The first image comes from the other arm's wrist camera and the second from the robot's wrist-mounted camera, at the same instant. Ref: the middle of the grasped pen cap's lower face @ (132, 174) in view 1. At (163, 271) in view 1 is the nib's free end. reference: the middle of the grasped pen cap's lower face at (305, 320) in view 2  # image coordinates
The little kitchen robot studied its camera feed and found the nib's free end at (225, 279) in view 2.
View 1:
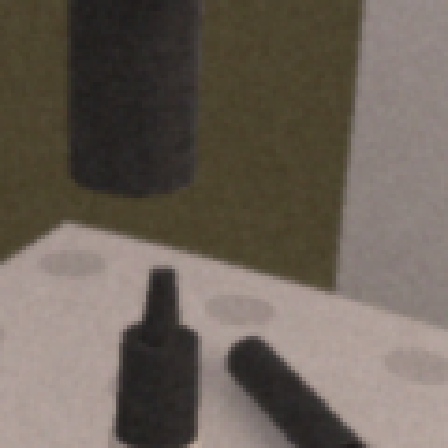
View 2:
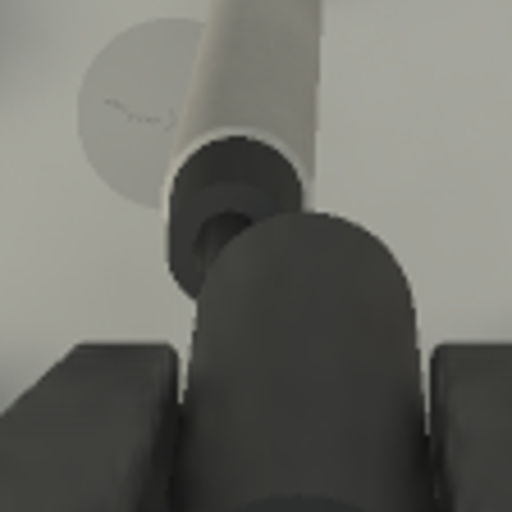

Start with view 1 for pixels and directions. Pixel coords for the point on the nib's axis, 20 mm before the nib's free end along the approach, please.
(171, 82)
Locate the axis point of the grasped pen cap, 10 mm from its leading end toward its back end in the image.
(133, 79)
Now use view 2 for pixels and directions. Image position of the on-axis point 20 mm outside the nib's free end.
(210, 377)
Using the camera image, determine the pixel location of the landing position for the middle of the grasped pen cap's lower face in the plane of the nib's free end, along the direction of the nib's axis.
(308, 279)
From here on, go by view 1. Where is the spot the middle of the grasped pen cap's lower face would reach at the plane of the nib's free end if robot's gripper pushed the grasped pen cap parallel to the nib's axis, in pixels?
(130, 255)
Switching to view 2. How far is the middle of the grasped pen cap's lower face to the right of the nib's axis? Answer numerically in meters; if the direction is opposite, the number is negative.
0.005
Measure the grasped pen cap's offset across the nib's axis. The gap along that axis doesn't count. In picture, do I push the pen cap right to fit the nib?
No
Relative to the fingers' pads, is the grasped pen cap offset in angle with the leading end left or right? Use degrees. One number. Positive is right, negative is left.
0
